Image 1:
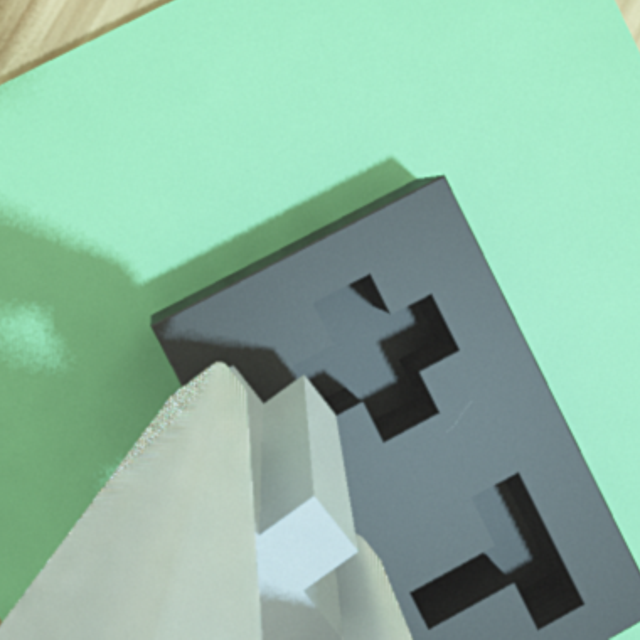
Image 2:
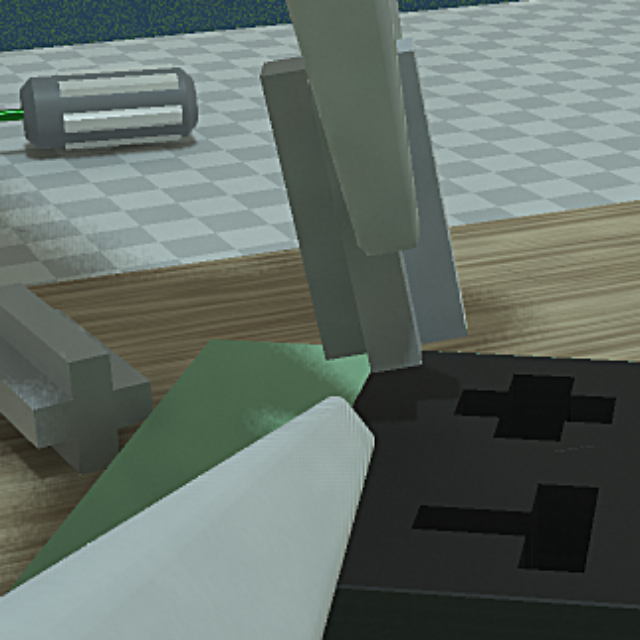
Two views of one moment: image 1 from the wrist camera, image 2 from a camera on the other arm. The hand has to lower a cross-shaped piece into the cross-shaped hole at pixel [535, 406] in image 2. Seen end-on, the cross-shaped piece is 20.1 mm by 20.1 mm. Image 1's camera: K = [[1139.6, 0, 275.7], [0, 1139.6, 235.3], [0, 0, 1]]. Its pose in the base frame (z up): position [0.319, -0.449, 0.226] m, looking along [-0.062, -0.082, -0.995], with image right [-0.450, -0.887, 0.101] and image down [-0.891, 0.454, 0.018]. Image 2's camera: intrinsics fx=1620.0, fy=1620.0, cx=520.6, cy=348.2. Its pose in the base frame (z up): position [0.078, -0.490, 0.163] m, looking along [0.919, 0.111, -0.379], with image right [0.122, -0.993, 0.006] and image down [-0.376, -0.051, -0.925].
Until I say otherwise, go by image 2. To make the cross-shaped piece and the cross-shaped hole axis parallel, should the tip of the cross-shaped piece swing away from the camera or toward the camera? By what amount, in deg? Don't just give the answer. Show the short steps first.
Tip at (396, 338)
10 mm back along its center line: (383, 273)
If it were straight, that would be at (395, 271)
The difference has a component of 1.3 px toward the camera
At about 2.43 px/mm, that's 1.3 / 2.43 = 0.5 mm
Its tail end leans asin(0.5 / 10) = 3° that way, so its tip points away from the camera
So: Toward, 3°
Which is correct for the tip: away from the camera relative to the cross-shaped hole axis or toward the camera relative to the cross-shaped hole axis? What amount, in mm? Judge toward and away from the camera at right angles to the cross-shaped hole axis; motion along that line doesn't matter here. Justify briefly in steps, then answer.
Image 2: tip at (396, 338), cross-shaped hole at (535, 406)
Image 1: tip at (258, 440), cross-shaped hole at (376, 358)
Let g be the gap along the axis, d the offset away from image 2's camera, and s the offset to the right in image 2
s ≈ -19.7 mm
In image 2 it looks 9.4 mm out along the axis: 0.91 g + 0.41 d + 0.02 s = 9.4
In image 1 it looks -7.0 mm out along the axis: 0.22 g - 0.91 d + 0.34 s = -7.0
Solving: g = 9.6 mm, d = 2.6 mm
So: Away, 2.6 mm
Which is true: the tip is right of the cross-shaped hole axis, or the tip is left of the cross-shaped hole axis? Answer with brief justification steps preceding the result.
Tip at (396, 338), cross-shaped hole at (535, 406)
Gap along the axis ≈ 9.5 mm
Pushed straight in, it lands at (398, 399)
Its miss has a component of 137.5 px left
Scale that way ≈ 6.99 px/mm
Offset = 137.5 / 6.99 = 19.7 mm
So: Left
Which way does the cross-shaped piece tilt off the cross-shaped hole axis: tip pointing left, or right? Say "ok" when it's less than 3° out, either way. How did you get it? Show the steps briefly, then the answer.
Tip at (396, 338)
10 mm back along its center line: (383, 273)
If it were straight, that would be at (395, 271)
The difference has a component of 11.7 px left
At about 7.21 px/mm, that's 11.7 / 7.21 = 1.6 mm
Its tail end leans asin(1.6 / 10) = 9° that way, so its tip points right
So: Right
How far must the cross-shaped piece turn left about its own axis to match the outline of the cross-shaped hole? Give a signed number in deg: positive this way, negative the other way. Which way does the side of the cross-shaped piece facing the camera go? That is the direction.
+11
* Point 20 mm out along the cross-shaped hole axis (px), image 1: (407, 378)
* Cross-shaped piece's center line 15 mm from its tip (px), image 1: (256, 482)
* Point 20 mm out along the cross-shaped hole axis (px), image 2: (537, 273)
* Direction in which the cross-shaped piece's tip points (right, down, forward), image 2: [0.15, 0.89, 0.43]
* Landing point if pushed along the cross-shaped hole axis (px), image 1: (252, 426)
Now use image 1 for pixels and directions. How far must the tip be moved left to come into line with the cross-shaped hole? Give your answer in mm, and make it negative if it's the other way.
-17.5
